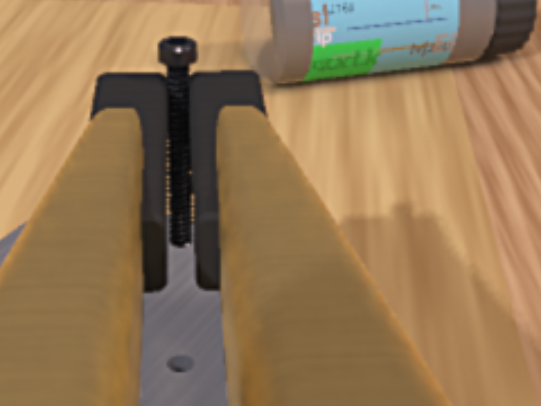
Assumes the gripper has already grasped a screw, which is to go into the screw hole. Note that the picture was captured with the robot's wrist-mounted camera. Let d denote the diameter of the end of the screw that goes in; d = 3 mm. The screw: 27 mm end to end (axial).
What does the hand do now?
It's lined up and straight, so guide it straight in.
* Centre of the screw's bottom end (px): x=181, y=242
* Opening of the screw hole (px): x=180, y=363
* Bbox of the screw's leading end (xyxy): [169, 236, 192, 248]
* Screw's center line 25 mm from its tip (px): x=177, y=55
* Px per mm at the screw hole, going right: 7.6
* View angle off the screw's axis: 59°
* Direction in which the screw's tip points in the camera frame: [0.00, 0.93, 0.37]
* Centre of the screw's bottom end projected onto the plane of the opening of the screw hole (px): x=183, y=363
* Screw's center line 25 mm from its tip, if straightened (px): x=177, y=55
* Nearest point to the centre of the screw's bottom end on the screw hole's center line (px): x=178, y=242
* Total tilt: 0°
